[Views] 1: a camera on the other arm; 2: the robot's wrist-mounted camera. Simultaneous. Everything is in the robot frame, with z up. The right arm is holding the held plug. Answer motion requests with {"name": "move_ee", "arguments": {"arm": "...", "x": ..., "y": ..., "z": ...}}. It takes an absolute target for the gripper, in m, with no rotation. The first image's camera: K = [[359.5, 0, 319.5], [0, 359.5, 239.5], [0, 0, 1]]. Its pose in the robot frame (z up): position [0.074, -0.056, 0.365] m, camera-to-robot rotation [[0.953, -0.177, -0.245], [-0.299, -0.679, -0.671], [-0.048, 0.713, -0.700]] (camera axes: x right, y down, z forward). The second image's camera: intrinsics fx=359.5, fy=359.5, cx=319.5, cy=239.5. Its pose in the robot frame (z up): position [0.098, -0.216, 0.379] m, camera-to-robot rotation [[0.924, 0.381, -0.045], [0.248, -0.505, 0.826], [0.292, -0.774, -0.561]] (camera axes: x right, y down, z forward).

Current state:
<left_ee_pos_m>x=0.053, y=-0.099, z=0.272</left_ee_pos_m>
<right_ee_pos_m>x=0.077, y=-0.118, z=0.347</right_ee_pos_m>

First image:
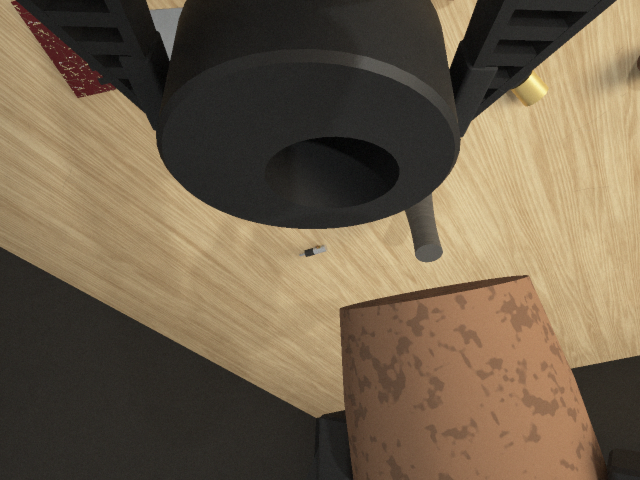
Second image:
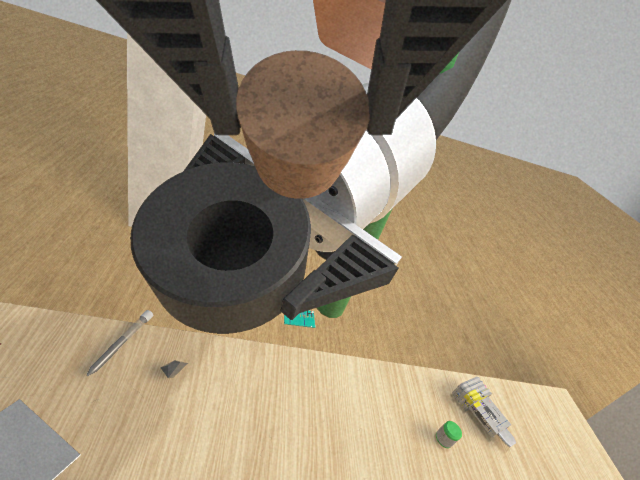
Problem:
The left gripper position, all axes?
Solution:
x=0.053, y=-0.099, z=0.272
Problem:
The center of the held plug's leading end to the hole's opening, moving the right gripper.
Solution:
{"name": "move_ee", "arguments": {"arm": "right", "x": 0.060, "y": -0.120, "z": 0.308}}
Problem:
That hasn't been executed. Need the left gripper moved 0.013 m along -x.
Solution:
{"name": "move_ee", "arguments": {"arm": "left", "x": 0.040, "y": -0.099, "z": 0.272}}
